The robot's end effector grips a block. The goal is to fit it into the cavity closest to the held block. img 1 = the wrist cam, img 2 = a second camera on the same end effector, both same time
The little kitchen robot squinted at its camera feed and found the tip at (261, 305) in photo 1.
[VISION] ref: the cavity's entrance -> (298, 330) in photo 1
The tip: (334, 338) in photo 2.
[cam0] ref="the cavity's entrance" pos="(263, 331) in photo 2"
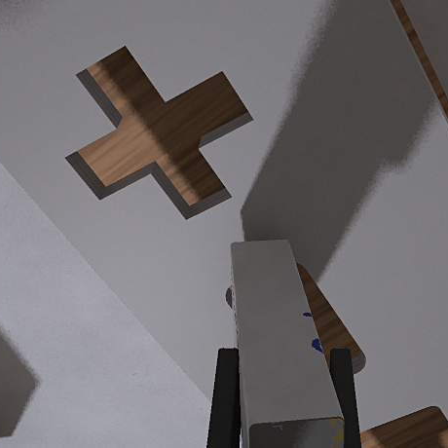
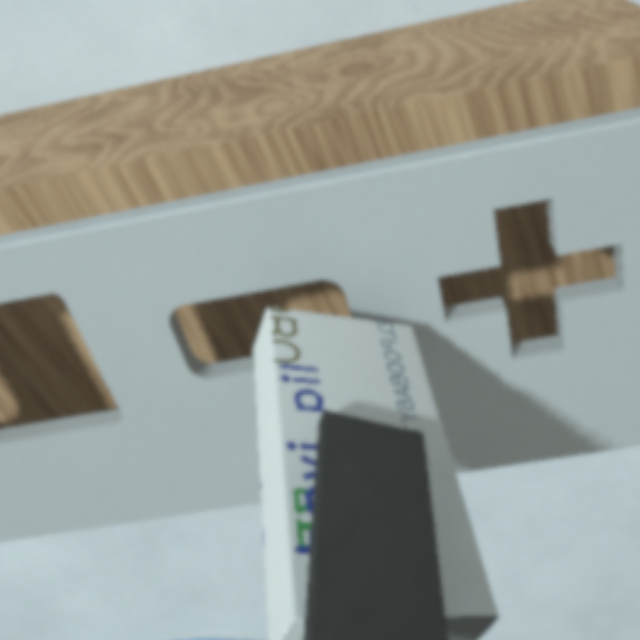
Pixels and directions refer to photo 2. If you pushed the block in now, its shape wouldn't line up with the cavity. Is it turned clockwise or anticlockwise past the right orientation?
It's turned clockwise past it.

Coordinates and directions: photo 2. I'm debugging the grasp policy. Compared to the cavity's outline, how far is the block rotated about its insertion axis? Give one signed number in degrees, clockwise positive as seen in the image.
30°

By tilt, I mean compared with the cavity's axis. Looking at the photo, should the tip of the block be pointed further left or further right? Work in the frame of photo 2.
It should be pointed further right.

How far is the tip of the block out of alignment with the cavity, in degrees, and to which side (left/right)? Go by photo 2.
10 degrees, left

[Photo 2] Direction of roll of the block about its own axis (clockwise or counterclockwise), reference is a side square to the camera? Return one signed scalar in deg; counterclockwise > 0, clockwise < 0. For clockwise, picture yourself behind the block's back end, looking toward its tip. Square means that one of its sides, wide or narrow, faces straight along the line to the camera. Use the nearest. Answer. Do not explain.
-24

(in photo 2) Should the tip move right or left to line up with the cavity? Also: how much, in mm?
Left, 13.2 mm

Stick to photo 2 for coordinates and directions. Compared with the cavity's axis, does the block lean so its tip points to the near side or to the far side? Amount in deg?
Near side, 9°

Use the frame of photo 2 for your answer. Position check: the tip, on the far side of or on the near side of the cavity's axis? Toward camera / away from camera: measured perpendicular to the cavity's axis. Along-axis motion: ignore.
Near side

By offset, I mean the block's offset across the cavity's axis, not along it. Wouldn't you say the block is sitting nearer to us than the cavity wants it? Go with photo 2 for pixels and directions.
Yes
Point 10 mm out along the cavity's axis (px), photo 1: (298, 364)
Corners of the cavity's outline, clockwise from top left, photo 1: (217, 290), (296, 254), (373, 366), (299, 396)
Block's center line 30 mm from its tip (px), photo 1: (277, 402)
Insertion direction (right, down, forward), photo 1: [0.00, -0.50, 0.87]
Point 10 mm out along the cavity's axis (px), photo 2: (257, 364)
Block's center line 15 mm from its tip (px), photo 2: (345, 403)
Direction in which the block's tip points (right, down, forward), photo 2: [-0.15, -0.63, 0.76]
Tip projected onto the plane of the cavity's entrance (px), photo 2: (335, 317)
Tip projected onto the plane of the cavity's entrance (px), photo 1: (262, 284)
